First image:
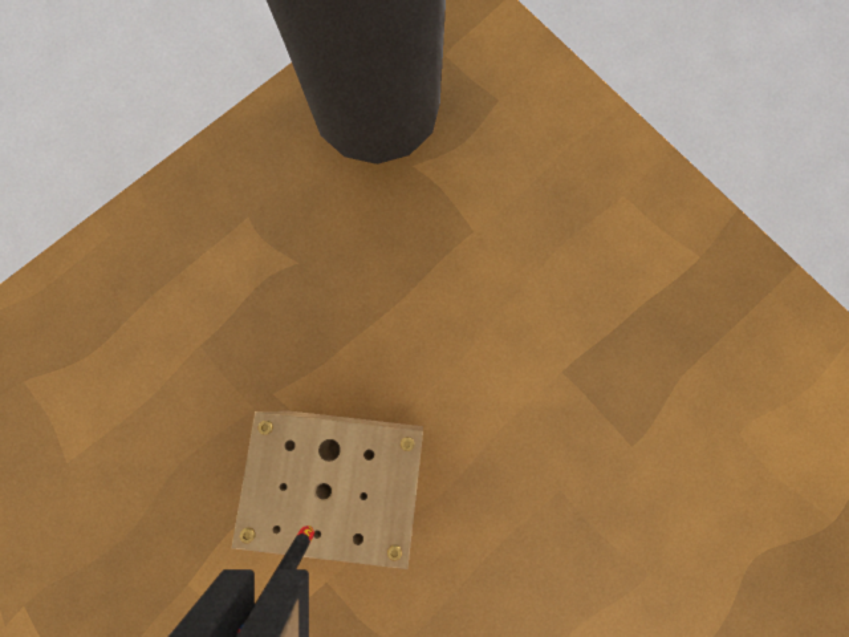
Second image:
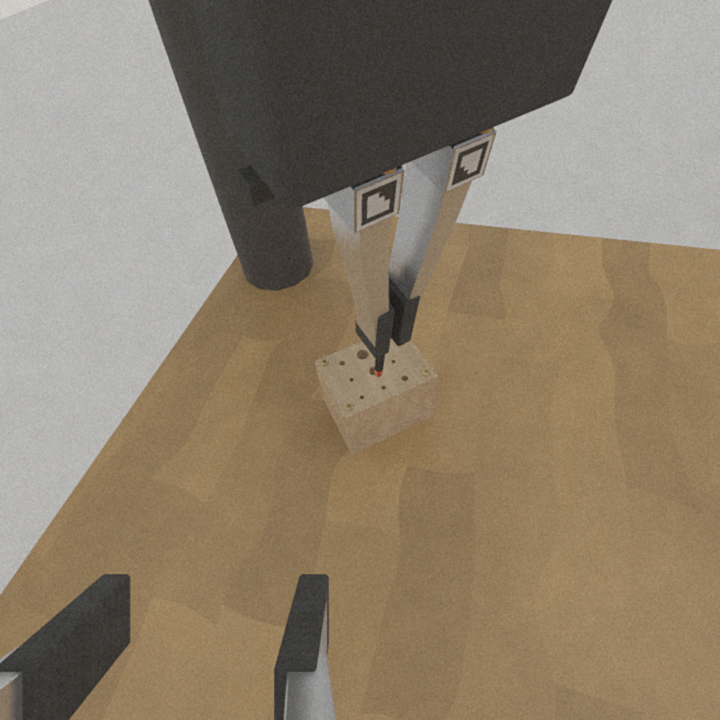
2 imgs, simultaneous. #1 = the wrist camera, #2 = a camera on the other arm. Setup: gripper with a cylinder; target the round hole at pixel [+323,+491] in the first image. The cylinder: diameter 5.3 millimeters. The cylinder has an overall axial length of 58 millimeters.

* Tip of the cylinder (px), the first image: (308, 529)
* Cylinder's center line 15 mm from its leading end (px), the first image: (297, 549)
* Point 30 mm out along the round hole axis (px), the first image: (304, 507)
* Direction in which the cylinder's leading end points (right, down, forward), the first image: [0.00, 0.00, 1.00]
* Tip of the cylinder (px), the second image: (378, 375)
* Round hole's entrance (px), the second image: (372, 370)
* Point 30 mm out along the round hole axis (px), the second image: (370, 340)
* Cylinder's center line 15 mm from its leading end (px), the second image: (379, 363)
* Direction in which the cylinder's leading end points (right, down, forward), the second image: [-0.01, 0.50, 0.87]
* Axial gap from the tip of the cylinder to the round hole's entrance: 0.0099 m
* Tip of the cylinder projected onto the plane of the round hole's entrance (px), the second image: (378, 384)
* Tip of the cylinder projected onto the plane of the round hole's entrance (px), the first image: (314, 523)

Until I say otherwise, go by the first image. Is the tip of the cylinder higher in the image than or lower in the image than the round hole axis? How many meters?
0.0113 m lower

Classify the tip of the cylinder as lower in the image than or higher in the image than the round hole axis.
Lower

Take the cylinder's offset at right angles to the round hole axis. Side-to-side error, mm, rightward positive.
-2.8 mm

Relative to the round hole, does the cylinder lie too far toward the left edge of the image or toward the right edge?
It lies too far toward the left edge.

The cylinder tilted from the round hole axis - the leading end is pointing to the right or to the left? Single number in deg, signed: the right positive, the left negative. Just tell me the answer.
0

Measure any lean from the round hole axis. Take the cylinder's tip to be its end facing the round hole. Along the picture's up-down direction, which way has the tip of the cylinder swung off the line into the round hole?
Upward
